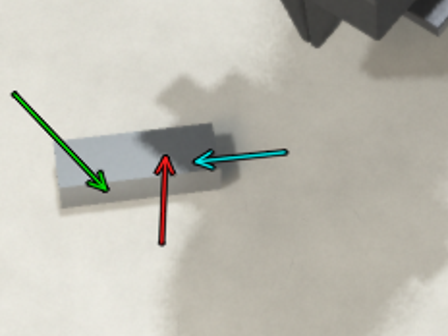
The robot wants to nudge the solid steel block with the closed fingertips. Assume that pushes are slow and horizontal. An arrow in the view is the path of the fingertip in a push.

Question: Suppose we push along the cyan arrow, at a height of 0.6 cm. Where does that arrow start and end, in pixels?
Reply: From (285, 152) to (196, 161)

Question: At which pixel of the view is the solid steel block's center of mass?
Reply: (137, 165)

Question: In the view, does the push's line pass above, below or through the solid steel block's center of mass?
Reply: Through it

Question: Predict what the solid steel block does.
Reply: It slides along with almost no turn.
